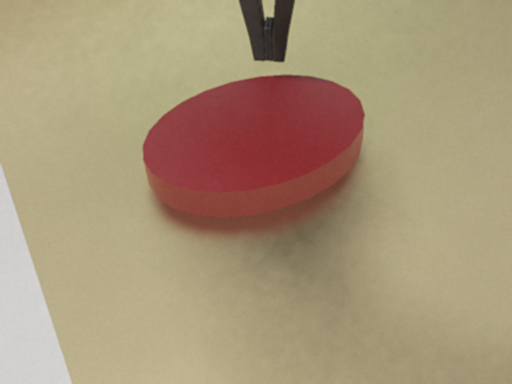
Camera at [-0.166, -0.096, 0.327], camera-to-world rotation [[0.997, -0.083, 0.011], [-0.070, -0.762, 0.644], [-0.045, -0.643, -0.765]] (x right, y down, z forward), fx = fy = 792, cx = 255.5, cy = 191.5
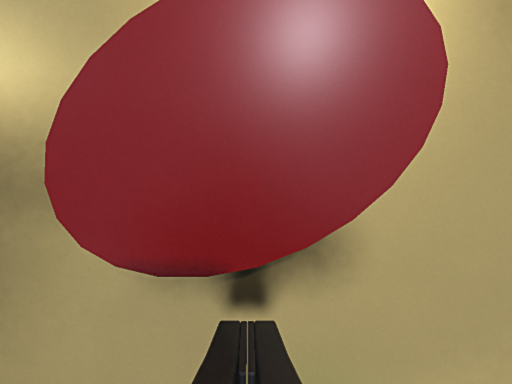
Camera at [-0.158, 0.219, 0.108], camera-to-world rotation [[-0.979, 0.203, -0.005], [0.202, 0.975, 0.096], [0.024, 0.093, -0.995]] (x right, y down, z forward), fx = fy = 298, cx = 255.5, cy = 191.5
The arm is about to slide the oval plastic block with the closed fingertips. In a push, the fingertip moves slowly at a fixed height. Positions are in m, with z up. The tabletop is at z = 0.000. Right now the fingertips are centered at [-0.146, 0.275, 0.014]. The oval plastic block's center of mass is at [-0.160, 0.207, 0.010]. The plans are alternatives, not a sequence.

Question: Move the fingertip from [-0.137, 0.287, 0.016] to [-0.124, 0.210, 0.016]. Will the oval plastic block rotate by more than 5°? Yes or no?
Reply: Yes

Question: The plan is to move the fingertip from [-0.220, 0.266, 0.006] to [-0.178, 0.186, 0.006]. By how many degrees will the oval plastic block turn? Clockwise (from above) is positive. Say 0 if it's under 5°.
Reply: -37

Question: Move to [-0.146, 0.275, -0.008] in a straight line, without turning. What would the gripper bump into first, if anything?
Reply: The table

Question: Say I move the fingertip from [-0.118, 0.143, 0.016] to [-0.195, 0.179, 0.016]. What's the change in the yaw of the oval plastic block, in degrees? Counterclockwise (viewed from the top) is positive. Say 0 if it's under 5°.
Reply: -21

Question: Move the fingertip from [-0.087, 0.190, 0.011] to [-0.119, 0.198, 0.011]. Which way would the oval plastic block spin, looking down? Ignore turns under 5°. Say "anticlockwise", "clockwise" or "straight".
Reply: straight

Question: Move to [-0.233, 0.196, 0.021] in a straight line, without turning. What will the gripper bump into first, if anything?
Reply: The oval plastic block

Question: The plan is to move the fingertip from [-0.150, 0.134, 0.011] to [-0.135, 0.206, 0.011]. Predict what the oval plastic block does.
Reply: It slides, and turns counterclockwise by about 30° (seen from above).

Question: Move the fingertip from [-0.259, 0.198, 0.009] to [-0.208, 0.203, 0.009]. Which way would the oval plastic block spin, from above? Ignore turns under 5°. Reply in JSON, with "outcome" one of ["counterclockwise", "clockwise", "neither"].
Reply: {"outcome": "neither"}

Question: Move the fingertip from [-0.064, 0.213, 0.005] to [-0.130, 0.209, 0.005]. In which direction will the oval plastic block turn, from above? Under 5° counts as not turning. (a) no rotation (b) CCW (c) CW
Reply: a

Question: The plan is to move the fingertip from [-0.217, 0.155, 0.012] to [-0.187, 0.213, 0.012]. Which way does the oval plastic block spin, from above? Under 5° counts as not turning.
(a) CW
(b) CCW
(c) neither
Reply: a
